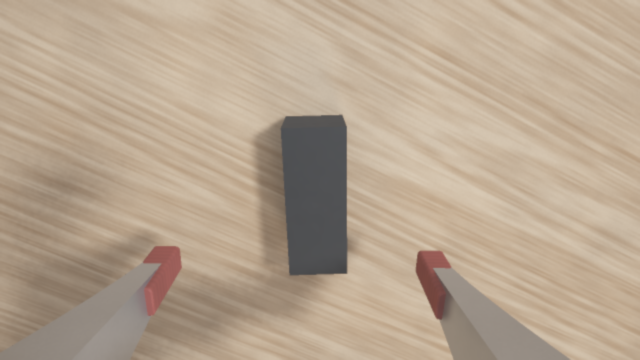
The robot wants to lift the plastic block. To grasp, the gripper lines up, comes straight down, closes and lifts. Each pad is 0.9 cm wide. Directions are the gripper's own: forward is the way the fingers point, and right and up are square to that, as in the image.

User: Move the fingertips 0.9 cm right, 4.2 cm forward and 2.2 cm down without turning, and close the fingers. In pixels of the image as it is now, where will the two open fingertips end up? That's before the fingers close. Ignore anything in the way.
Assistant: (226, 253) and (408, 256)

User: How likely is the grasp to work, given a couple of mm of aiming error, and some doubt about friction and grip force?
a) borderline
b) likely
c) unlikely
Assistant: b

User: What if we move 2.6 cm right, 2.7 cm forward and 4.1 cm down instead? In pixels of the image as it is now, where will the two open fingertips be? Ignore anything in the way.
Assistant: (254, 301) and (444, 304)

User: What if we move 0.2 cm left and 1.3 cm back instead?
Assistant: (166, 274) and (419, 278)
